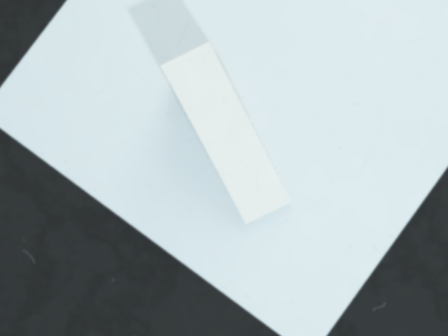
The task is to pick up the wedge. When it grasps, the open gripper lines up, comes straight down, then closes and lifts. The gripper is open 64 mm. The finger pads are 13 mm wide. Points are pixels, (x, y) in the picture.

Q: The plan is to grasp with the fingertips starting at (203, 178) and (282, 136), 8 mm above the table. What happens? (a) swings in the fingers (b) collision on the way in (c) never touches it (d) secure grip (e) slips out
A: d
